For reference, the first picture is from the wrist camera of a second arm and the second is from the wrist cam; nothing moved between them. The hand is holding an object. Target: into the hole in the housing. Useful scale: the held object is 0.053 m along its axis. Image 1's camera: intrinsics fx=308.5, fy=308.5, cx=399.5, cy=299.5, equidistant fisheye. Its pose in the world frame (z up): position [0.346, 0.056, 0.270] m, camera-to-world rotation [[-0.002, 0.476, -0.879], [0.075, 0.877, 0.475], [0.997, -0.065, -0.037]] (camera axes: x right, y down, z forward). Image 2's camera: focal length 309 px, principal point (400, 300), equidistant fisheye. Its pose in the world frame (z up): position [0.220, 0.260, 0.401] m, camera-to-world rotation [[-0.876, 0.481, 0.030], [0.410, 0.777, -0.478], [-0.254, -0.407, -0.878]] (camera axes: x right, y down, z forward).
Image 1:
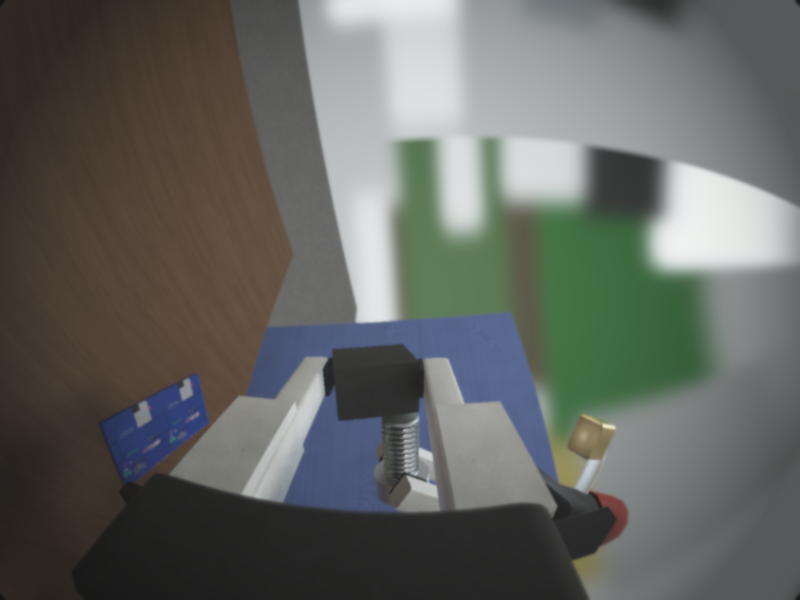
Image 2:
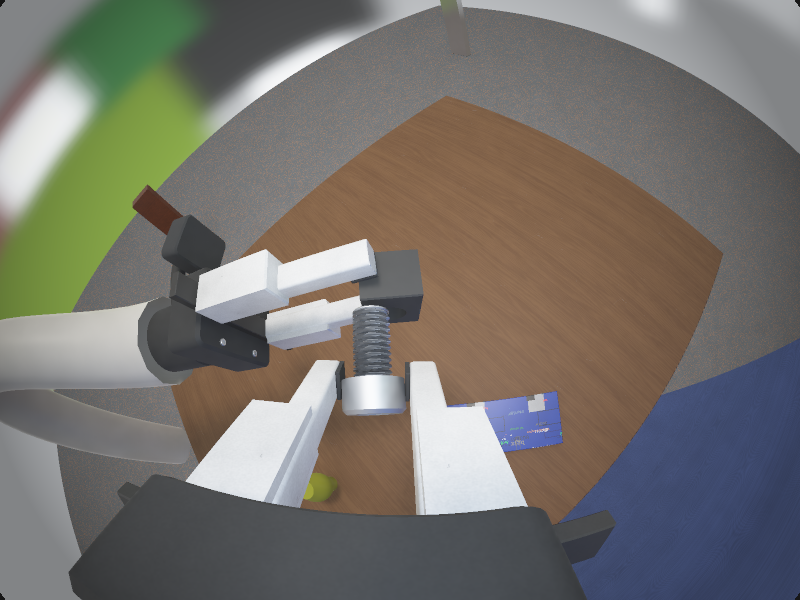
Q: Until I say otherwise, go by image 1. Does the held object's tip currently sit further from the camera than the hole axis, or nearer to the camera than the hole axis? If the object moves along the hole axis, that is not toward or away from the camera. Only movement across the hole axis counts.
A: nearer

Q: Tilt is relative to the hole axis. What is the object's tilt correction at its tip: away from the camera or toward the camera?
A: The tip needs 1.6° toward the camera.

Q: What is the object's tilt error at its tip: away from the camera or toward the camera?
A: The tip is off by 1.6° away from the camera.

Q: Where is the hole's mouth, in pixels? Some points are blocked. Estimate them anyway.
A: (368, 405)

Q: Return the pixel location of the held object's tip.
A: (399, 416)

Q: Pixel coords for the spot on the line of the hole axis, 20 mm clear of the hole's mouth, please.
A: (370, 436)

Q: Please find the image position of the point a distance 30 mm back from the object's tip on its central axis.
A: (401, 462)

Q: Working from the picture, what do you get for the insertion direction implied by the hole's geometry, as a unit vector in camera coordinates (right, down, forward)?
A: [-0.02, -0.99, -0.14]

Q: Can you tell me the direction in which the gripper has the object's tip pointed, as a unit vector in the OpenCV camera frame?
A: [-0.02, -0.99, -0.11]

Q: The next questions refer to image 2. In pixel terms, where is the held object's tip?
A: (370, 311)

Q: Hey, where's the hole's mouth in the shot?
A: (388, 314)

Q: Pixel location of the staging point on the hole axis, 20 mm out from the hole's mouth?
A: (391, 347)

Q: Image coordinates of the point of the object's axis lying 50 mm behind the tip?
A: (374, 407)

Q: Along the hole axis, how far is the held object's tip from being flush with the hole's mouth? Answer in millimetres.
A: 3.2 mm

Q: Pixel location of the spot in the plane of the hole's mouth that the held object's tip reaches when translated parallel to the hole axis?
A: (370, 306)

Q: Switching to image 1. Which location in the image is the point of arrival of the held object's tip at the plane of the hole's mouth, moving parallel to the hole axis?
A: (399, 410)

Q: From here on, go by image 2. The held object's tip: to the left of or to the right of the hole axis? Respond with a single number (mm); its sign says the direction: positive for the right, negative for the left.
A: -9.9

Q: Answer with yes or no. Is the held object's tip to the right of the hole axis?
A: no

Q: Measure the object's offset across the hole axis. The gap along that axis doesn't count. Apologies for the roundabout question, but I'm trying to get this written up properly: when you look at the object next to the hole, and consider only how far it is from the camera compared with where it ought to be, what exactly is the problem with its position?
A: It's too close to the camera

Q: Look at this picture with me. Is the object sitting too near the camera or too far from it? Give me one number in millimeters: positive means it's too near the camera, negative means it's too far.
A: +14.5 mm
